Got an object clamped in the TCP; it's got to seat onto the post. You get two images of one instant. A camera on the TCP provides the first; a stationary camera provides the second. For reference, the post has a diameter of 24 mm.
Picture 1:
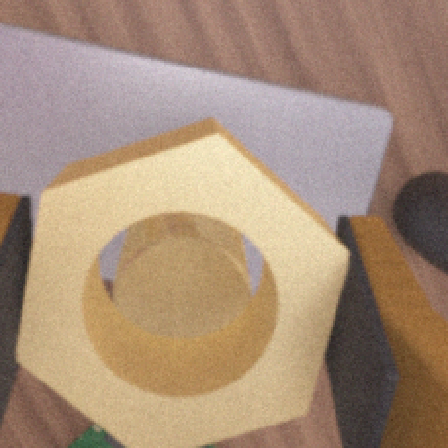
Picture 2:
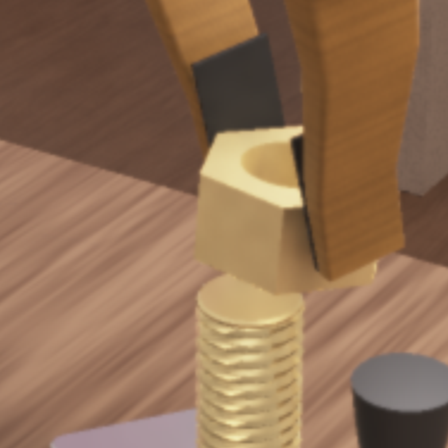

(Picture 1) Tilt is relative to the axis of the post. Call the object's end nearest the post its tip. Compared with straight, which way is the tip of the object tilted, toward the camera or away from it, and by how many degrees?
Away from the camera, 4°
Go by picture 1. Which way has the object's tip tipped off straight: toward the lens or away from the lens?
Away from the lens, by 4°.
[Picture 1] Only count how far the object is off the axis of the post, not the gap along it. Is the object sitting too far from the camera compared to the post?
No
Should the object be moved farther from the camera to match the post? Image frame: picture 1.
Yes
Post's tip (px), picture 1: (183, 302)
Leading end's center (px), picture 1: (181, 262)
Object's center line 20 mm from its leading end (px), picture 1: (180, 306)
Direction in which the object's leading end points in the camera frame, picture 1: [-0.02, -0.27, 0.96]
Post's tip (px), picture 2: (249, 295)
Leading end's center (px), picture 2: (289, 250)
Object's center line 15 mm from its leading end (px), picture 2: (295, 187)
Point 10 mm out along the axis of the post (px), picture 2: (250, 255)
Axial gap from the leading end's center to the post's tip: 0.008 m
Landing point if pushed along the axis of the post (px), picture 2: (288, 283)
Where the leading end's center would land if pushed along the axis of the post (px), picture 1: (181, 244)
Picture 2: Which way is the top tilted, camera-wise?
Away from the camera.
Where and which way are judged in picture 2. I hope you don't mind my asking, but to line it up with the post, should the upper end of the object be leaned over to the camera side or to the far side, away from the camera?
Camera side
